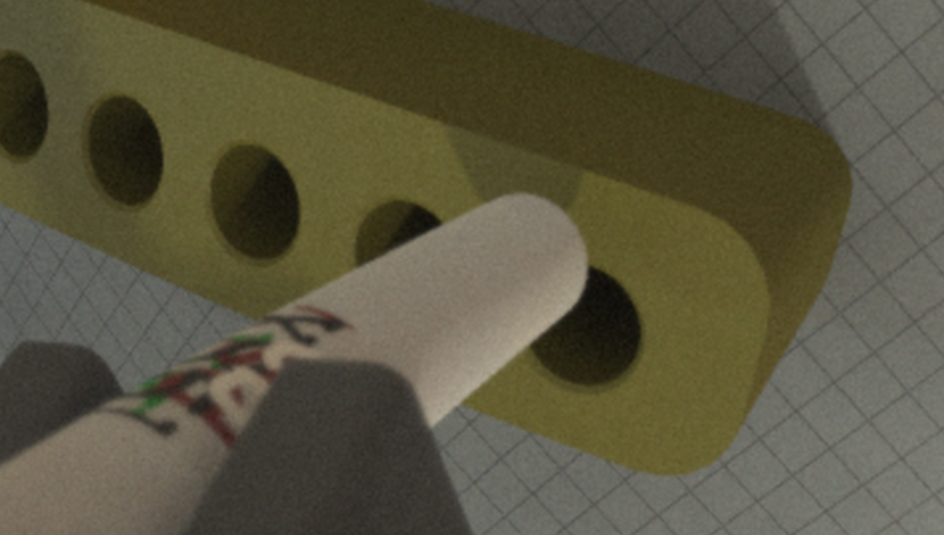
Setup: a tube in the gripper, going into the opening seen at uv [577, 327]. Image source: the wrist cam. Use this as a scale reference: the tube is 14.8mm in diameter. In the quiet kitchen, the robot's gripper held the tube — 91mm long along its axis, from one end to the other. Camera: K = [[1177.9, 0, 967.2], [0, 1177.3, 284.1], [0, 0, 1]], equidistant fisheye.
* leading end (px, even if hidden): (528, 257)
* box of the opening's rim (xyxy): [519, 265, 638, 388]
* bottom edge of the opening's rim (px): (584, 388)
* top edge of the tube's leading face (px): (523, 198)
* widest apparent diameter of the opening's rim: 130 px
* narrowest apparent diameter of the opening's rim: 111 px
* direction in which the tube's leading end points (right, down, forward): [0.02, -0.26, 0.97]
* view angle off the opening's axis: 30°
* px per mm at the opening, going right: 7.5
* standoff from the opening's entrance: 9.9 mm
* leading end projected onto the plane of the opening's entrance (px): (561, 234)
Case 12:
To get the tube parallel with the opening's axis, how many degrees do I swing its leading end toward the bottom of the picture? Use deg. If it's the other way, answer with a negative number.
-3
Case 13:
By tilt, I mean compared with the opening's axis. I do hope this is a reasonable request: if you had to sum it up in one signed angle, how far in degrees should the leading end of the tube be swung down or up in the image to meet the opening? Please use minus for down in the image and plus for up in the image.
+3°
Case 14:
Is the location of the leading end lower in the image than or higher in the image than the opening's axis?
higher
